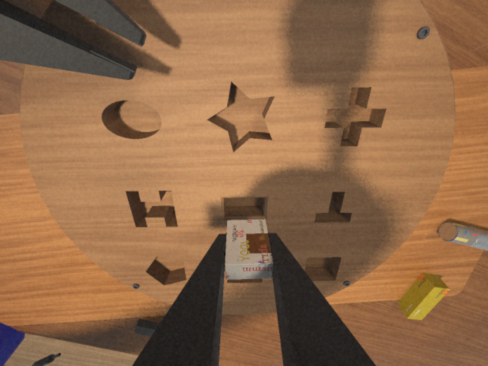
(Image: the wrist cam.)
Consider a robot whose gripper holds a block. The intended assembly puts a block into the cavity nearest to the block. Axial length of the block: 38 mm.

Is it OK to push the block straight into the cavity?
Yes. It's lined up and straight, so guide it straight in.
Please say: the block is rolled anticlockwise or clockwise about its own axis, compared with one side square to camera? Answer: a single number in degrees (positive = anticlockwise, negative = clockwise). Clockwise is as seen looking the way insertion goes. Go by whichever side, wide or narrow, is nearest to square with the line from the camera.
-3
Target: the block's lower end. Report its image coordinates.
(246, 226)
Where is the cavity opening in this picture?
(244, 208)
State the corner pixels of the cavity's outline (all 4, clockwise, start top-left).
(223, 199), (265, 198), (264, 217), (224, 218)
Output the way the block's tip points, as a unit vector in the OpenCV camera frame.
[-0.03, -0.47, 0.88]
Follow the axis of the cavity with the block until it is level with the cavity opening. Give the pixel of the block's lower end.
(245, 207)
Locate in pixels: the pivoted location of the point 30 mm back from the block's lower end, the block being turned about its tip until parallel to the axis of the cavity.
(247, 260)
